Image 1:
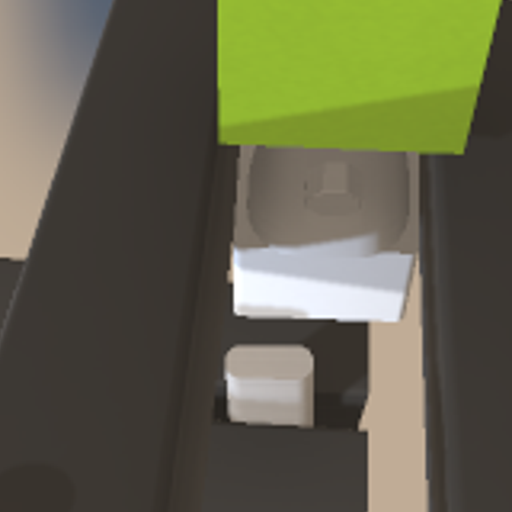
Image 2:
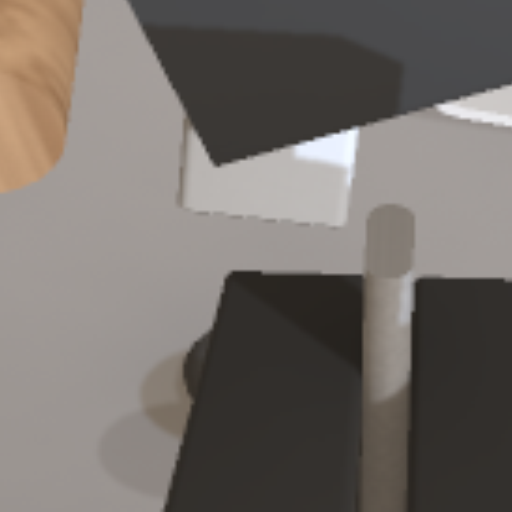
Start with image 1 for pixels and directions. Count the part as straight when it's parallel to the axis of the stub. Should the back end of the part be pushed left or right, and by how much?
Left, 2°

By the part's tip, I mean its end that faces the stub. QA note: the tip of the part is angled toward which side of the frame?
Left

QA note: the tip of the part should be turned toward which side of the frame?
Right

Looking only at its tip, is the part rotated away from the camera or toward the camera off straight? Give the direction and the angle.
Away from the camera, 6°

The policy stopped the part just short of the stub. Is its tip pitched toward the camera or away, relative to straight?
Its tip is pitched away from the camera.

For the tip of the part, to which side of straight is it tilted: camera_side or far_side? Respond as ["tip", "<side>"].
["tip", "far_side"]

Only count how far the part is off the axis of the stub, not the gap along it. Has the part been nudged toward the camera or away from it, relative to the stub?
Away from it

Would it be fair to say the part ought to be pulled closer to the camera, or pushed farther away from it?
pulled

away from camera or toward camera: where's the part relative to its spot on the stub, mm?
away from camera, 6.8 mm

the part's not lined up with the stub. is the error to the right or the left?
to the right

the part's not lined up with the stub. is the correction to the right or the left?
to the left

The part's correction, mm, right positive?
-4.3 mm
